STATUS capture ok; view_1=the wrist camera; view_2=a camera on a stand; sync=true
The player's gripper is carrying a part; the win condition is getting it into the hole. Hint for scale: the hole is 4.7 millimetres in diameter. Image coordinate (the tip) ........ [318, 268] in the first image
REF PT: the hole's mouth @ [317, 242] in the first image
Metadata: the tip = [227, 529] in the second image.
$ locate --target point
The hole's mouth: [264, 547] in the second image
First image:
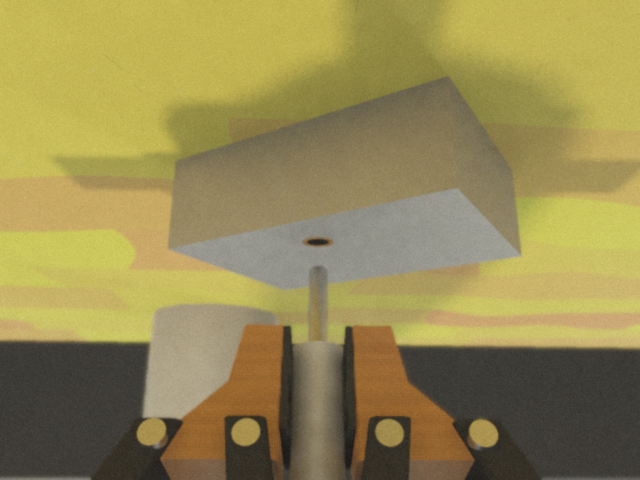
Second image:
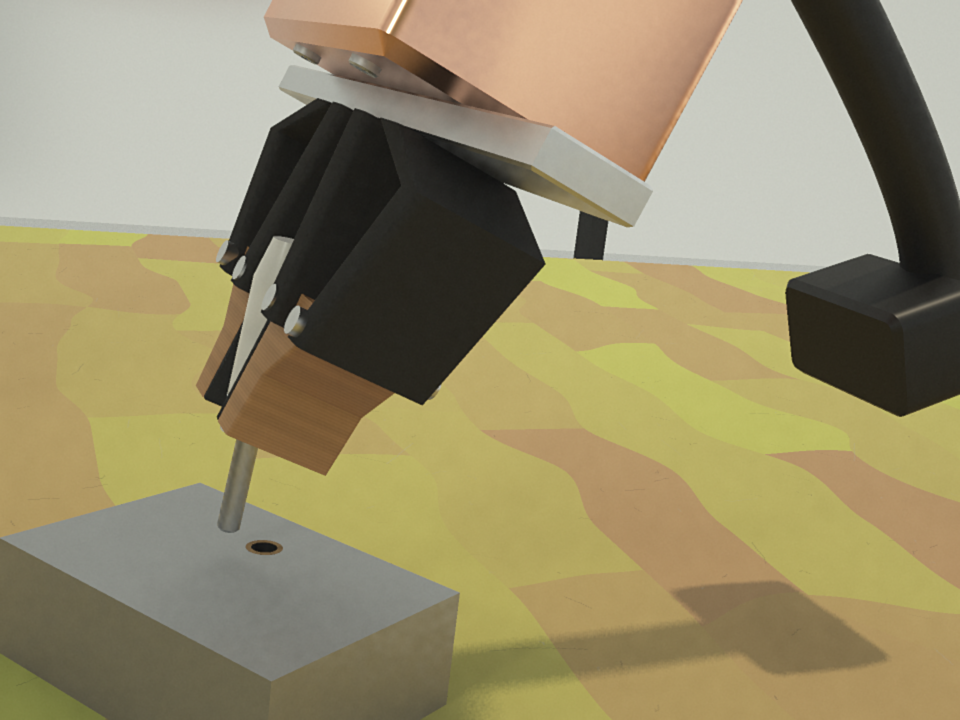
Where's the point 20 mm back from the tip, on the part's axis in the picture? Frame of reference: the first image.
[317, 358]
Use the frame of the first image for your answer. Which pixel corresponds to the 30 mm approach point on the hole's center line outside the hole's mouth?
[317, 389]
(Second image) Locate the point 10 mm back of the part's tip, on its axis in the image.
[239, 476]
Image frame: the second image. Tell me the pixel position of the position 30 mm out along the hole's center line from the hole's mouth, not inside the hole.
[277, 385]
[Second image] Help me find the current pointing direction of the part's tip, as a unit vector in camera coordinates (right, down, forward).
[-0.25, 0.95, 0.18]
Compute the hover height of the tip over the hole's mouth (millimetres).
3.7
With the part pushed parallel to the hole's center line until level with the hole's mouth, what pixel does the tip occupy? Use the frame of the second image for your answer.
[226, 549]
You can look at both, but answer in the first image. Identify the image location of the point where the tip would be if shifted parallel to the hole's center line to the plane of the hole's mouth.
[318, 251]
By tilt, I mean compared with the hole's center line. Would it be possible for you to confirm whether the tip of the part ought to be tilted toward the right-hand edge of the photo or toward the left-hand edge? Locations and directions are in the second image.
It ought to be tilted toward the right-hand edge.
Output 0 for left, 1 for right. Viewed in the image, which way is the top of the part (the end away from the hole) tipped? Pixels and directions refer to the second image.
1
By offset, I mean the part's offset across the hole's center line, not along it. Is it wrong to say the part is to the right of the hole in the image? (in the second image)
Yes
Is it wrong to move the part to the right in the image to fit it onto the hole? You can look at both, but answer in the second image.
No
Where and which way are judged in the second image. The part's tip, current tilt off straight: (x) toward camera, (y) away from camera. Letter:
x
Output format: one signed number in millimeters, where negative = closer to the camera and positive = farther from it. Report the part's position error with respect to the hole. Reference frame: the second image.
-1.7
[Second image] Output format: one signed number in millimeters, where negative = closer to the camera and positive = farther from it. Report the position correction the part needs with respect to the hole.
1.7
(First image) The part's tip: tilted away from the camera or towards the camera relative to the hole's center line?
Away
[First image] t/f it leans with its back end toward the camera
true
